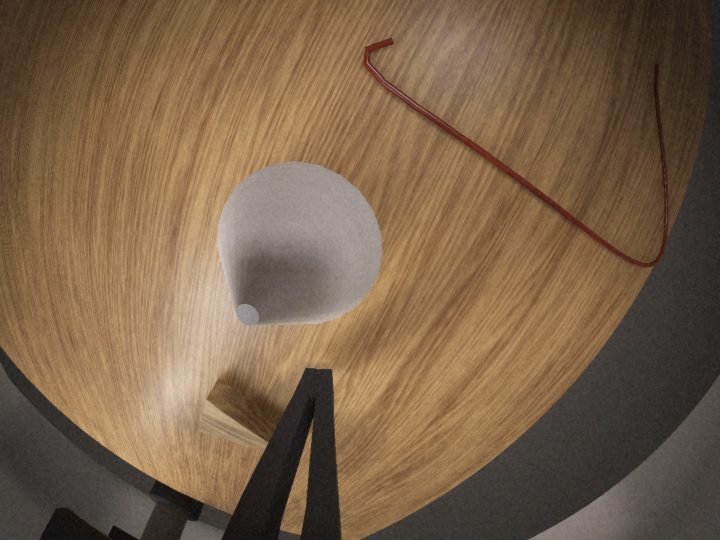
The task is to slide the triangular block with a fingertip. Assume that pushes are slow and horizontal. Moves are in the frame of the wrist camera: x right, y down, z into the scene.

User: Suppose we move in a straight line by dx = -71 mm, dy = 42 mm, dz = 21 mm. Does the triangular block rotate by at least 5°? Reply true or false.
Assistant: true
